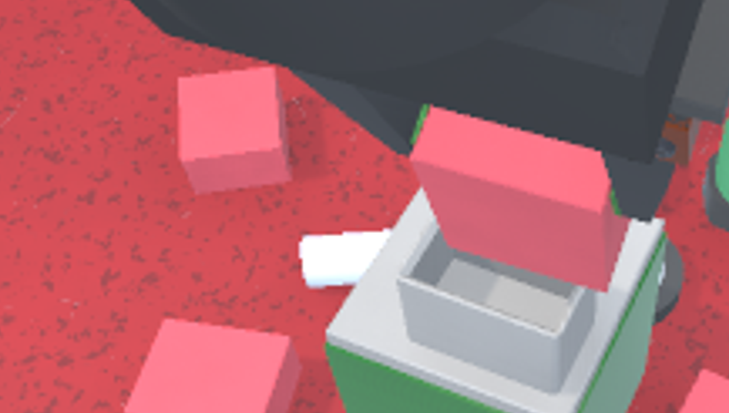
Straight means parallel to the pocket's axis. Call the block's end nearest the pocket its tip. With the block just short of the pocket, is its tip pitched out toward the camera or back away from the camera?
Back away from the camera

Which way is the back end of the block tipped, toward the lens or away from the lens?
Toward the lens

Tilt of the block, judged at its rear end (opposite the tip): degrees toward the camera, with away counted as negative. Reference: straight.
15°

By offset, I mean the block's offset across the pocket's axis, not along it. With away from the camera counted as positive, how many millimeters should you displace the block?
5.5 mm

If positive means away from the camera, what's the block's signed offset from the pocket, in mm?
-5.5 mm

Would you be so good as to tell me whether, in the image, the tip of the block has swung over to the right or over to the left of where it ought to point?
It has swung 5° over to the right.

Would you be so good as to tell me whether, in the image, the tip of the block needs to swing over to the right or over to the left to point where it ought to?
It needs to swing 5° over to the left.

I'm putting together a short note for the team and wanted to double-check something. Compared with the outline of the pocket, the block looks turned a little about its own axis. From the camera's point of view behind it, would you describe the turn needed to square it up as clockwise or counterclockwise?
Clockwise

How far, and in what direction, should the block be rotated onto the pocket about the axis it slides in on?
4 degrees clockwise

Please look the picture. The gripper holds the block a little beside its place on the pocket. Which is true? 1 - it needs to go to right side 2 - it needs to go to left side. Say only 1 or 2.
2
